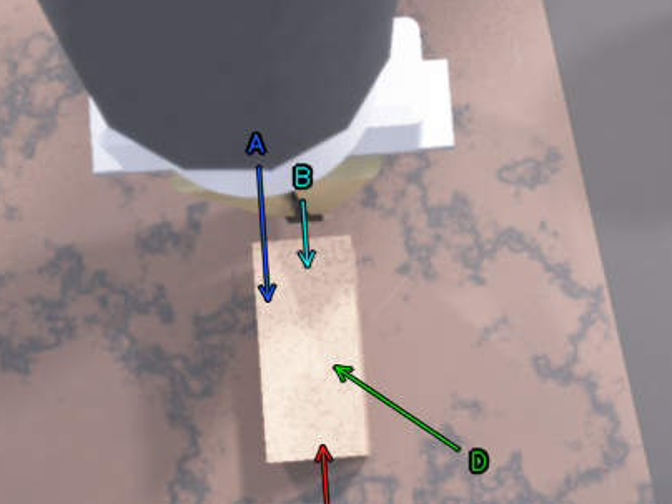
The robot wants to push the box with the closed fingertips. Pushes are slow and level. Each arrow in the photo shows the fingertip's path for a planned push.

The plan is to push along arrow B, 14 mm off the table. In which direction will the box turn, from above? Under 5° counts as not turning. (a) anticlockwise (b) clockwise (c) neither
c
